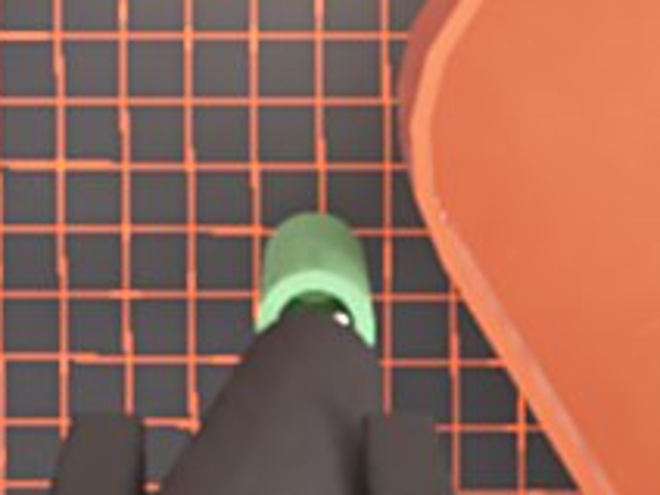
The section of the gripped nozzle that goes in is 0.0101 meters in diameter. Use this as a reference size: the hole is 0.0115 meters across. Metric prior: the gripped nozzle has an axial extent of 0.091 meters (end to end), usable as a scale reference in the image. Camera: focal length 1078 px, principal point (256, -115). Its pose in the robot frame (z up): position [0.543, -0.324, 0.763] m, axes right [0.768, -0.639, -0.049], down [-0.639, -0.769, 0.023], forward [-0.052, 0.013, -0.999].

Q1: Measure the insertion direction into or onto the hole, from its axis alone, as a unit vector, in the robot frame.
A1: [0.00, 0.00, -1.00]
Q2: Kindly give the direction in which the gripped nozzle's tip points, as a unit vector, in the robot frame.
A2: [0.06, -0.18, -0.98]
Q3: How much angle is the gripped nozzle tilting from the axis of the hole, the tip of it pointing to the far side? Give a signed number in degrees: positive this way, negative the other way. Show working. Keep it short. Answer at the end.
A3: Tip at (339, 321)
30 mm back along its center line: (304, 405)
If it were straight, that would be at (347, 435)
The difference has a component of 28.6 px to the near side
At about 8.78 px/mm, that's 28.6 / 8.78 = 3.3 mm
Its back end leans asin(3.3 / 30) = 6° that way, so its tip points to the far side
Answer: 6
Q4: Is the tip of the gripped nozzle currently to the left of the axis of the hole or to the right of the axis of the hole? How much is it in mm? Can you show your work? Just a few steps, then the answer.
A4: Tip at (339, 321), hole at (315, 329)
Gap along the axis ≈ 1.2 mm
Pushed straight in, it lands at (339, 318)
Its miss has a component of 24.5 px right
Scale that way ≈ 7.08 px/mm
Offset = 24.5 / 7.08 = 3.5 mm
Answer: 3.5 mm right
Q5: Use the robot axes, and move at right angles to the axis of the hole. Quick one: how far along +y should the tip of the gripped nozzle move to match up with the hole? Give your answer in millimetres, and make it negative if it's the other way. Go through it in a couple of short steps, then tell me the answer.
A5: Move right ≈ -3.5 mm, along [0.79, -0.61, 0.00]
Move to the far side ≈ 1.6 mm, along [-0.61, -0.79, 0.00]
y: -3.5 × -0.61 + 1.6 × -0.79 = 0.9 mm
Answer: 0.9
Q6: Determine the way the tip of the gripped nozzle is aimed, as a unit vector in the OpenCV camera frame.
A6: [0.21, 0.08, 0.97]
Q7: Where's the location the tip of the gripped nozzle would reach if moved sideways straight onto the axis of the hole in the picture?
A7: (315, 333)
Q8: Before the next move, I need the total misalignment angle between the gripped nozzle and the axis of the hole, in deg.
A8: 11
